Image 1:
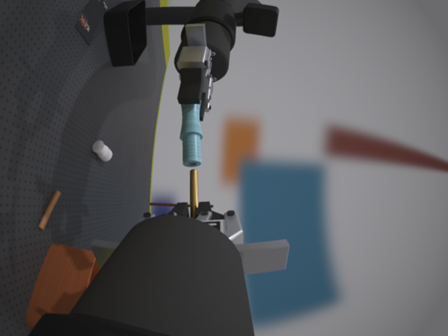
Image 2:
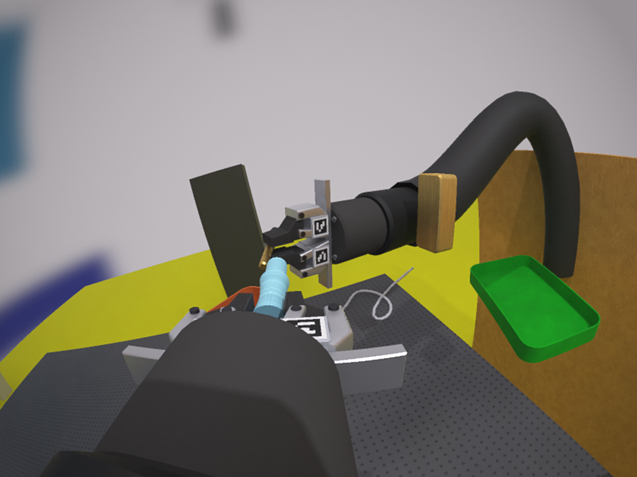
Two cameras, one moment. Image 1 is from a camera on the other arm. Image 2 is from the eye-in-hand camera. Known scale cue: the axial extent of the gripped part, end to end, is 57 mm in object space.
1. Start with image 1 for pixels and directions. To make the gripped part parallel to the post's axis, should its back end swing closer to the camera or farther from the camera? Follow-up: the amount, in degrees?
0 degrees
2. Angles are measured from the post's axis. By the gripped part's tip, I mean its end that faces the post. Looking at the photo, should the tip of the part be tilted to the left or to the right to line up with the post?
To the left.
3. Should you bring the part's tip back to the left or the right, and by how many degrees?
The left, 3°
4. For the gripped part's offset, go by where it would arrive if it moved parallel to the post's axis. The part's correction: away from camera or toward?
Away from the camera.
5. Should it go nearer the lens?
No
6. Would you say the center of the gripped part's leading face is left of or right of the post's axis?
left
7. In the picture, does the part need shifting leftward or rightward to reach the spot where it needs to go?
It needs shifting rightward.
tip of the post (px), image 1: x=193, y=169
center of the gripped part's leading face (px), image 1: x=192, y=164
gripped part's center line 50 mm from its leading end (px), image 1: x=190, y=107
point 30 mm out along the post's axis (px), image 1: x=194, y=135
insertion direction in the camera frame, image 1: [0.05, 0.94, -0.32]
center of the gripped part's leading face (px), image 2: x=277, y=266
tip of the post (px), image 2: x=263, y=266
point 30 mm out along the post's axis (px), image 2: x=256, y=288
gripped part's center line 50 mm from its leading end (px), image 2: x=270, y=311
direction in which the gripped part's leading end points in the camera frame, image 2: [-0.07, -0.36, 0.93]
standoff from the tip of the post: 1.1 mm
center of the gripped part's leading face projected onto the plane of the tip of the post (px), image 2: x=277, y=265
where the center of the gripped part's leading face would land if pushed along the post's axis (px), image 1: x=192, y=165
